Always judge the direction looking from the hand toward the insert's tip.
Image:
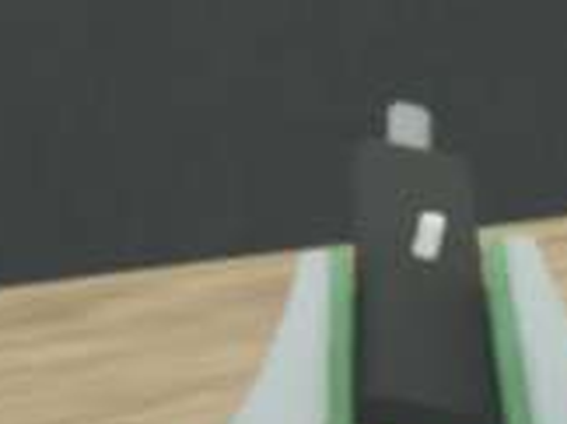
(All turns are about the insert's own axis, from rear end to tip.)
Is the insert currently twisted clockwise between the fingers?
Yes
